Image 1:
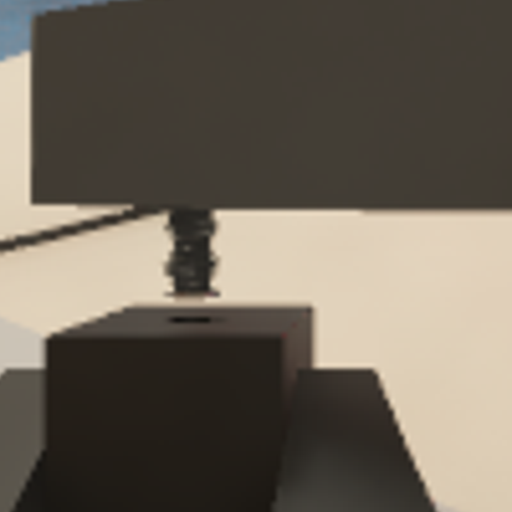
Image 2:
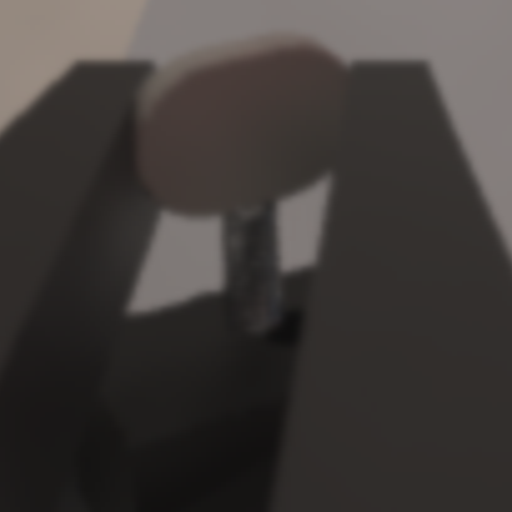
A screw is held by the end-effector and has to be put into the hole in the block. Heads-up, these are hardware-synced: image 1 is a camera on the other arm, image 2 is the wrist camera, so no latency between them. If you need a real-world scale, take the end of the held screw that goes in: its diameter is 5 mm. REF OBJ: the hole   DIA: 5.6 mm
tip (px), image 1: [191, 296]
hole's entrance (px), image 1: [195, 319]
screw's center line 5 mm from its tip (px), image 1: [192, 236]
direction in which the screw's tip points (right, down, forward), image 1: [0.00, 1.00, -0.03]
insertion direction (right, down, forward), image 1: [0.00, 1.00, -0.03]
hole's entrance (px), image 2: [292, 327]
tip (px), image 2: [253, 319]
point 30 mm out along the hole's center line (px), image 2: [281, 6]
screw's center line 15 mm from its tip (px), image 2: [247, 159]
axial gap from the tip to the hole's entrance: 2 mm
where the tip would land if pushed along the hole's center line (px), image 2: [254, 340]
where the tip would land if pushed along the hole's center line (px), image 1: [191, 322]
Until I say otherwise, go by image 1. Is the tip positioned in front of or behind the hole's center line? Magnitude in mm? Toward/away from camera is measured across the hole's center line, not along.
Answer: 4 mm in front
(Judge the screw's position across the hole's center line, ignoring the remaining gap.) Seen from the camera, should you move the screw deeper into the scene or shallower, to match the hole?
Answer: Deeper
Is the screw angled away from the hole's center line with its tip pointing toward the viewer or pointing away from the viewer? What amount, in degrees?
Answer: 0°
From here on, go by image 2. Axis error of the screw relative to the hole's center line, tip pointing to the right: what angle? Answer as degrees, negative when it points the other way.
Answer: 0
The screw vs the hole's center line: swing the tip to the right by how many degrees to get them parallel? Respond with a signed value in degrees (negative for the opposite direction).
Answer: 0
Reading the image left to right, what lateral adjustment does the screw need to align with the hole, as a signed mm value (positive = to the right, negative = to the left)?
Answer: +3 mm
